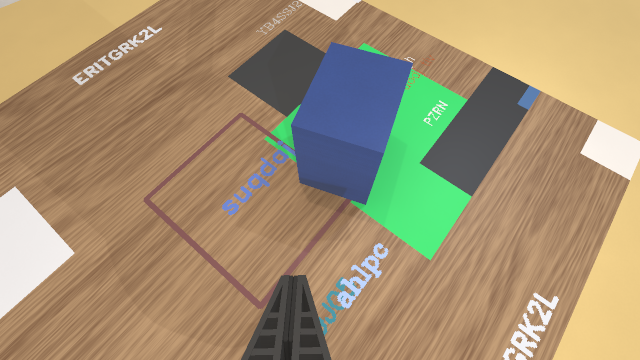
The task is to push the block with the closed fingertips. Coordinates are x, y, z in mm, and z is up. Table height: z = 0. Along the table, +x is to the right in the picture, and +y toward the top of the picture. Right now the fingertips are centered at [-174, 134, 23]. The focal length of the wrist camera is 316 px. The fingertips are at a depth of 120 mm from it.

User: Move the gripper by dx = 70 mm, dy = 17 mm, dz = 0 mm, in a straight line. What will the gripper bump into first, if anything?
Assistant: Nothing

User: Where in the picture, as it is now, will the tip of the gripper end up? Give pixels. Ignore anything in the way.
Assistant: [470, 246]
